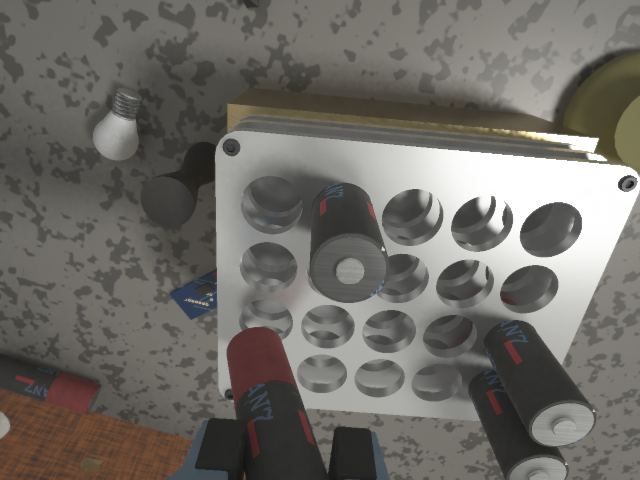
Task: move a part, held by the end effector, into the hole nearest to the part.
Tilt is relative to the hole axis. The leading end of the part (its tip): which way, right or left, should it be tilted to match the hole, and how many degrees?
Right, 17°
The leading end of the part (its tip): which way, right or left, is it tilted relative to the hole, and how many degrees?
Left, 17°
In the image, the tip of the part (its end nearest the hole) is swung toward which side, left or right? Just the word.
left
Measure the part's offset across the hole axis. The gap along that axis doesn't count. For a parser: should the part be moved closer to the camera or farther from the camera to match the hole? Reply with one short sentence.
It should be moved closer to the camera.
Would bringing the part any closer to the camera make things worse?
No
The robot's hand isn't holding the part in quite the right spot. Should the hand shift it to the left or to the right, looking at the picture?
It should shift it to the right.
